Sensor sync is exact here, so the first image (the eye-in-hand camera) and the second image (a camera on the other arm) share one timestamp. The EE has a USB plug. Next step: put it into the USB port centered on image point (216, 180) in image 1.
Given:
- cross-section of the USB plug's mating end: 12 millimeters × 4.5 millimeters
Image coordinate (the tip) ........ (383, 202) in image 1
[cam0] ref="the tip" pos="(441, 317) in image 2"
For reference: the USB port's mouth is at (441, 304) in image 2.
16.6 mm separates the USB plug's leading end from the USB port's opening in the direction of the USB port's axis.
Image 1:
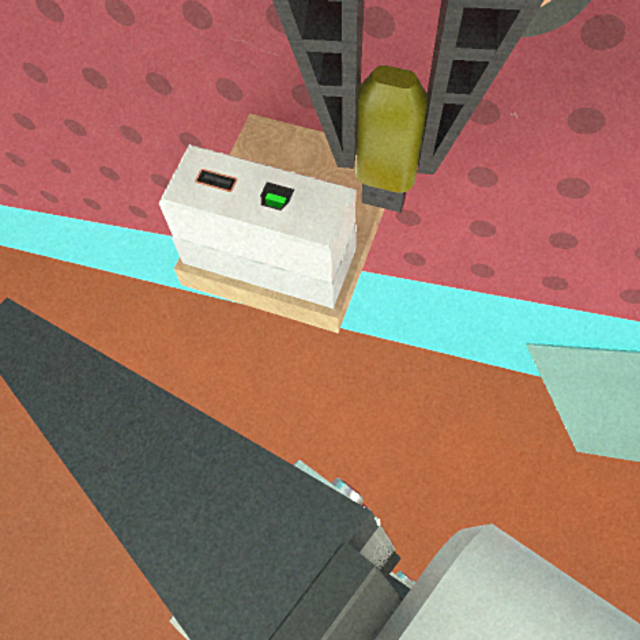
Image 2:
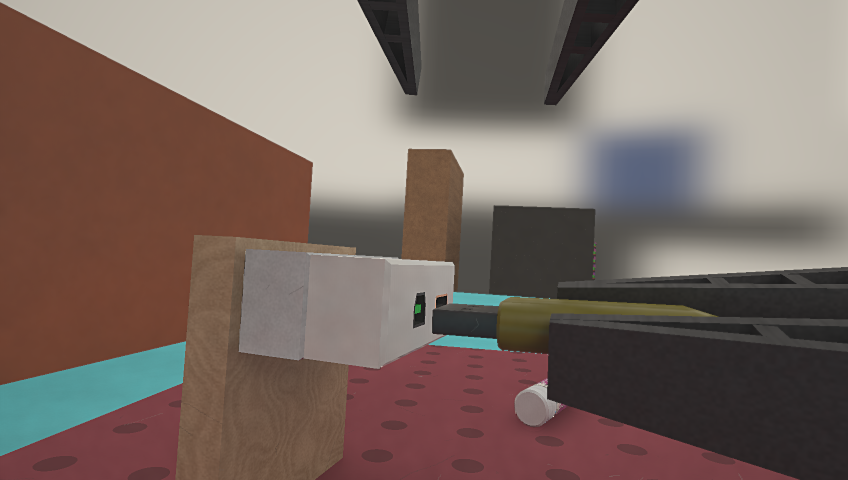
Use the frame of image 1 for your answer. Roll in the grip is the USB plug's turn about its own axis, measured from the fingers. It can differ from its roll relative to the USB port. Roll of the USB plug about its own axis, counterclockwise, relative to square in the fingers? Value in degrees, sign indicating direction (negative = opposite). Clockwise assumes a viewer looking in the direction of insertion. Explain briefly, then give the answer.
Across its tip, its midline runs from (363, 197) to (403, 207)
Square in the fingers, that would run from (362, 200) to (404, 203)
So it's rolled about 12° clockwise
Answer: -12
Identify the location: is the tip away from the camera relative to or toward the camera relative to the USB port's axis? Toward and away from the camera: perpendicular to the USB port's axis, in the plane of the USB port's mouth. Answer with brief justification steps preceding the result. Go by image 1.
Image 1: tip at (383, 202), USB port at (216, 180)
Image 2: tip at (441, 317), USB port at (441, 304)
Let g be the gap along the axis, d the offset away from image 1's camera, and s the offset to the right in image 1
s ≈ 50.5 mm
In image 1 it looks -17.6 mm out along the axis: 0.62 g + 0.77 d - 0.14 s = -17.6
In image 2 it looks 0.2 mm out along the axis: 0.96 g + 0.14 d - 0.24 s = 0.2
Solving: g = 16.8 mm, d = -27.2 mm
Answer: toward
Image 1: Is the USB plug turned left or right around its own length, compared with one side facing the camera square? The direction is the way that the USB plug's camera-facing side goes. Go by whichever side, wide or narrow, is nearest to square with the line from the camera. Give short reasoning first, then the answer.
Across its tip, its midline runs from (363, 197) to (403, 207)
Square to the camera, that would run from (362, 200) to (404, 203)
So it's rolled about 12° left
Answer: left
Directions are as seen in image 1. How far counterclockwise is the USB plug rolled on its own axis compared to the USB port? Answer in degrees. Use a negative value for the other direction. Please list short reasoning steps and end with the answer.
Across its tip, its midline runs from (363, 197) to (403, 207)
Matched to the USB port, that would run from (363, 196) to (403, 207)
So it's rolled about 1° counterclockwise
Answer: +1
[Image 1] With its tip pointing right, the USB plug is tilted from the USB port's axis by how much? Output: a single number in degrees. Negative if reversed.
+1
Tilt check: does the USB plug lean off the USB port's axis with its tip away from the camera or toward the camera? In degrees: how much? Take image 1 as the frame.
away, 1°
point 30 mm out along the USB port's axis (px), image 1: (197, 114)
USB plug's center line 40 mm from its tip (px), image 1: (392, 103)
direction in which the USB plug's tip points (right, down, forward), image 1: [0.05, 0.34, 0.94]
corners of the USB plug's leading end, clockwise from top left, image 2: (432, 309), (449, 303), (449, 325), (431, 334)
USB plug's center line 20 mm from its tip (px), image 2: (548, 324)
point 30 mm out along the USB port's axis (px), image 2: (538, 312)
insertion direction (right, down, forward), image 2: [-0.95, -0.04, 0.32]
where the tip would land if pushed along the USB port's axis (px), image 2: (362, 309)
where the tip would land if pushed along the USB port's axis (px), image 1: (380, 233)
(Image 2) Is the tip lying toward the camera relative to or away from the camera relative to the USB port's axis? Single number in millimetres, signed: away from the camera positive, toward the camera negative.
-57.2
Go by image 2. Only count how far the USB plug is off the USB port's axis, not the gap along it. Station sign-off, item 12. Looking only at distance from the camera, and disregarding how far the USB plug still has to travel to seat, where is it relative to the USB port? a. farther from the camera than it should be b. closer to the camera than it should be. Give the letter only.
b
